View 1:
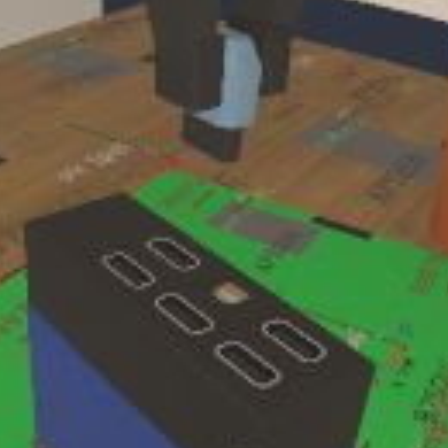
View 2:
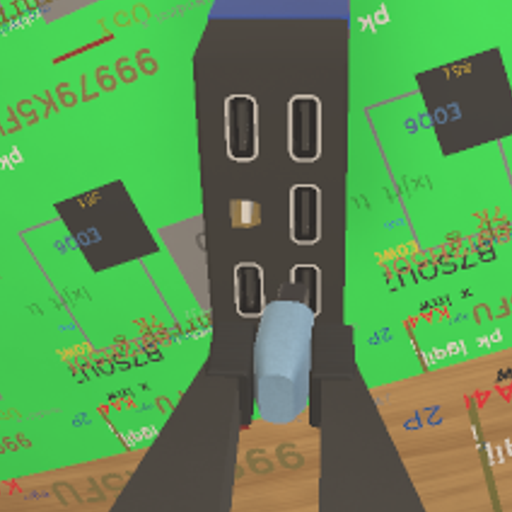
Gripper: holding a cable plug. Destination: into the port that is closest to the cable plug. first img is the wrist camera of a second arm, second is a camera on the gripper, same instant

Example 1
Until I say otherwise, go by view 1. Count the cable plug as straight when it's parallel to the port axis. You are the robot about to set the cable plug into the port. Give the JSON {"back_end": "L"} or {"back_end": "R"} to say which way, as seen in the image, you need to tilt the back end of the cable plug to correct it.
{"back_end": "L"}
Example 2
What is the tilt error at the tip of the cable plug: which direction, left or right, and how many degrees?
Left, 4°
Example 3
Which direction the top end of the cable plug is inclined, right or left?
It is inclined to the right.
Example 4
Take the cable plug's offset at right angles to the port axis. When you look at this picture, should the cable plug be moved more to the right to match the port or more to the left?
left
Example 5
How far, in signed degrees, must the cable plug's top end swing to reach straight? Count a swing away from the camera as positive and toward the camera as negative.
-3°
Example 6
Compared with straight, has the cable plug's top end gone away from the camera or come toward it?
Away
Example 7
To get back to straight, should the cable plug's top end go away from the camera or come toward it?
Toward
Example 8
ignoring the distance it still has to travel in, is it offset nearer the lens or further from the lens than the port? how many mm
nearer the lens, 2.5 mm
